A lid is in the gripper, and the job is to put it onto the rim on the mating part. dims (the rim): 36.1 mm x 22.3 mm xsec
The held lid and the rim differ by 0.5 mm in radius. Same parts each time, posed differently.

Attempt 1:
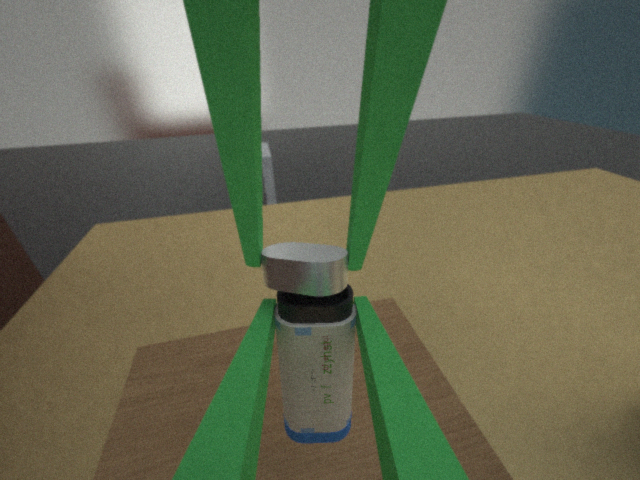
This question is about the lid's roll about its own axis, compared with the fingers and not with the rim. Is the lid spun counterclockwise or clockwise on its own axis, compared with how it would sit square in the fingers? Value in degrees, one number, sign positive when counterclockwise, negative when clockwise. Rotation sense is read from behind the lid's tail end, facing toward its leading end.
-24
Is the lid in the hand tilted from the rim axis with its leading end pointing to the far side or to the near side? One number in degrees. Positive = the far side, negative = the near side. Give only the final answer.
-10
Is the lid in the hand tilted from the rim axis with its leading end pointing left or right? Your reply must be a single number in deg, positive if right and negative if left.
0
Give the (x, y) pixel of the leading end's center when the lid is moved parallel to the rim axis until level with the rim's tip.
[305, 292]

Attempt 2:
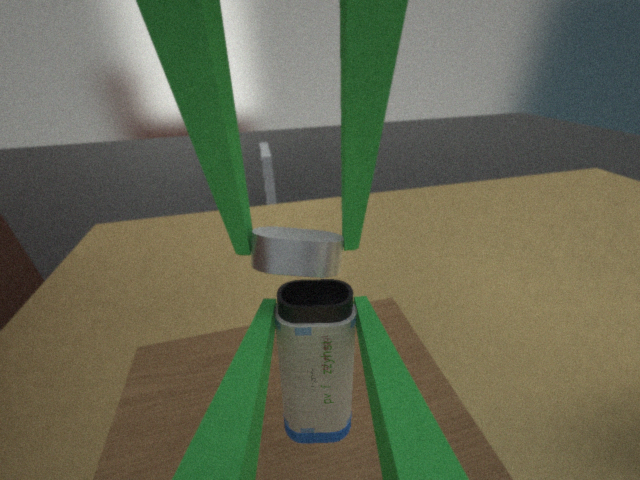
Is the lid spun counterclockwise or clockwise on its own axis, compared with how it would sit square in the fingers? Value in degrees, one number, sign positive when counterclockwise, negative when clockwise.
1
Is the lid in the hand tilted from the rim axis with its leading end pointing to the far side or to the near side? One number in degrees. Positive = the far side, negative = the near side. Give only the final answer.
-13
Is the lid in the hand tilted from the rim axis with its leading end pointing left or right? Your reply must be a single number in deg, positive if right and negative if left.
-7
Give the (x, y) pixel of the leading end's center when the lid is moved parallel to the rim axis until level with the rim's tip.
[297, 294]

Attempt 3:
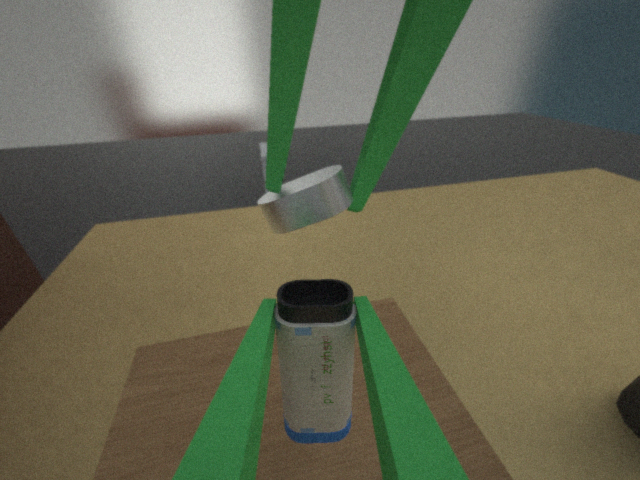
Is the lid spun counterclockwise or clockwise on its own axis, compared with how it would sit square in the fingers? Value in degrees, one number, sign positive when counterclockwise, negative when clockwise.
-9
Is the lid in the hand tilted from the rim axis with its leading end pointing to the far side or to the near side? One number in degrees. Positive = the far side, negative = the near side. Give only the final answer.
-2
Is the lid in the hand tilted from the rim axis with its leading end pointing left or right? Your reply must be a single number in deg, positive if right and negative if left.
22
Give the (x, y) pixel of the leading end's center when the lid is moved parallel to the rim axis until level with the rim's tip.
[313, 280]

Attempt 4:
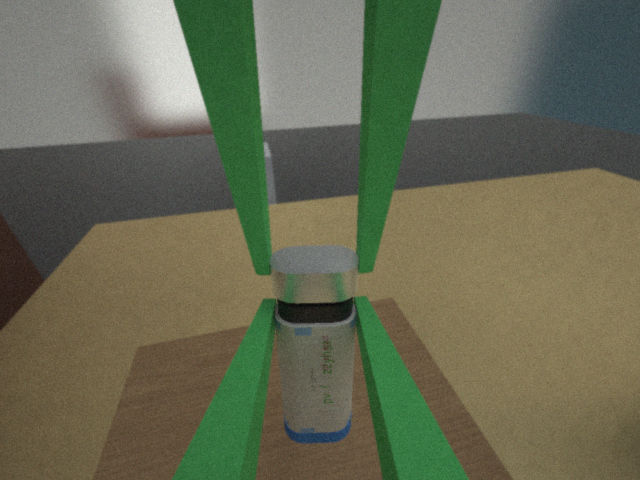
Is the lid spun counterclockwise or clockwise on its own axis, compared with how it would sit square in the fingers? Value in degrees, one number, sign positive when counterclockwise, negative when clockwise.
0
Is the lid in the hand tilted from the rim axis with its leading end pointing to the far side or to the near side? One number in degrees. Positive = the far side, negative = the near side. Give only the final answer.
0
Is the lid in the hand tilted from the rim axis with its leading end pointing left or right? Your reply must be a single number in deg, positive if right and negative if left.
0
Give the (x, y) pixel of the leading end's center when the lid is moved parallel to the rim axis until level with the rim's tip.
[315, 292]

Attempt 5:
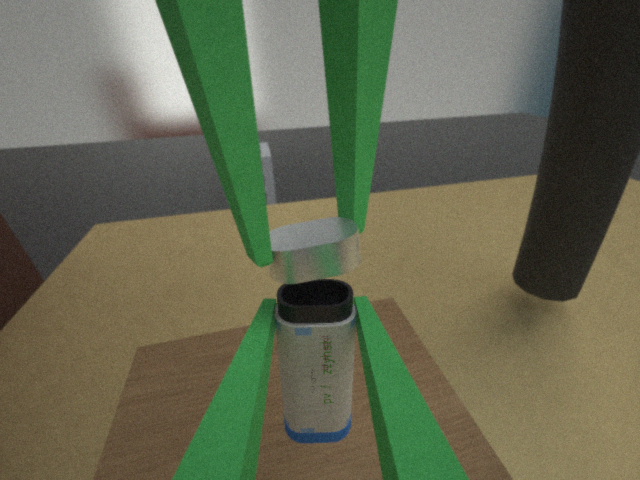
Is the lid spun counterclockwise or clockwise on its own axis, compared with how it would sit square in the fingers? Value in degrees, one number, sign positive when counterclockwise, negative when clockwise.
-25
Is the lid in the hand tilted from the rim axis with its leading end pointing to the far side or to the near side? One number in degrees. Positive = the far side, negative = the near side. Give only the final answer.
0
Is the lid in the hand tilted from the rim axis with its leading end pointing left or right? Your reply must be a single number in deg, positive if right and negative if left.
7
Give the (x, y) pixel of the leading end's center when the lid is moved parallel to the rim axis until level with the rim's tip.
[315, 298]

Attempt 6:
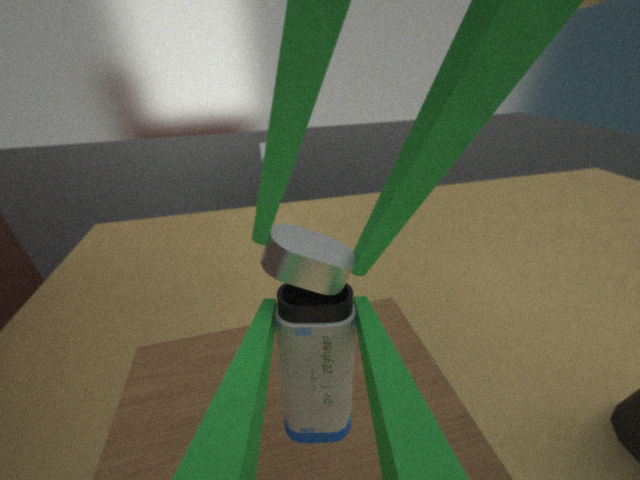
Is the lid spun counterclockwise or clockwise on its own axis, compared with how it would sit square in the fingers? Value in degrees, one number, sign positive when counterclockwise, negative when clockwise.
0
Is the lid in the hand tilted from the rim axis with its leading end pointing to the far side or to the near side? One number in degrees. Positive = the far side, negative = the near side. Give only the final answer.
3
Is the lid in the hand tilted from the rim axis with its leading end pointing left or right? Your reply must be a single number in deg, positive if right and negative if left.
-22
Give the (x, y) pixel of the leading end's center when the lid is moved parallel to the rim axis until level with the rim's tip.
[303, 292]

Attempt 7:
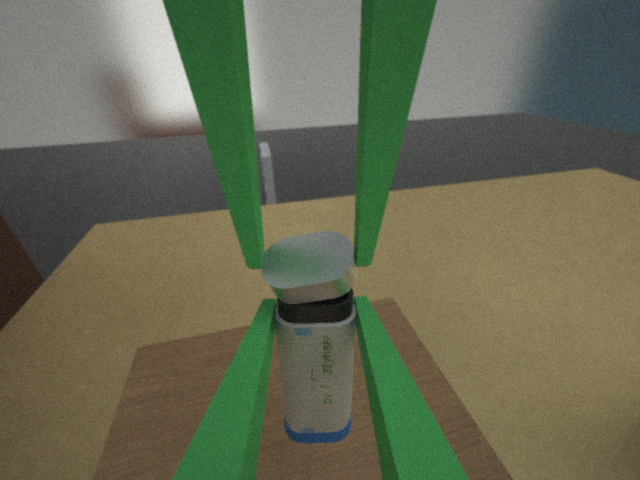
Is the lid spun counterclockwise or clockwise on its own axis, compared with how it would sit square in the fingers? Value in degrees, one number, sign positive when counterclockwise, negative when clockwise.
3
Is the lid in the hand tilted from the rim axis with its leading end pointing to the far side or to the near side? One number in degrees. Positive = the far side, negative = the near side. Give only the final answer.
28
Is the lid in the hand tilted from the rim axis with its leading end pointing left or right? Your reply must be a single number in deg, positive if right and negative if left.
11
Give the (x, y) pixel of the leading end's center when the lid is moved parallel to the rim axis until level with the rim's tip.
[314, 292]

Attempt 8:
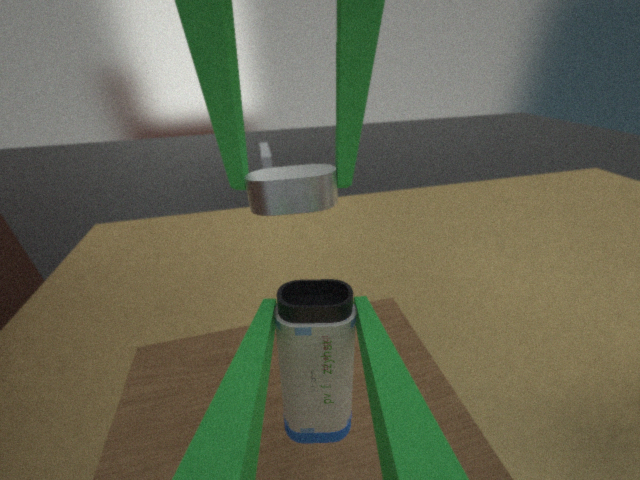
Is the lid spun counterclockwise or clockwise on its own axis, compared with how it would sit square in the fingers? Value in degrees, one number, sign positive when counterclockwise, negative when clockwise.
0
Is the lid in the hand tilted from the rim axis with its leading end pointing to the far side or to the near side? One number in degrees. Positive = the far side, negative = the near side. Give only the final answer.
0
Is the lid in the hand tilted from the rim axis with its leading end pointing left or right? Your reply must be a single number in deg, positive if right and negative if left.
4
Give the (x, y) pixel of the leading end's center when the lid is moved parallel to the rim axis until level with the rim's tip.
[298, 277]
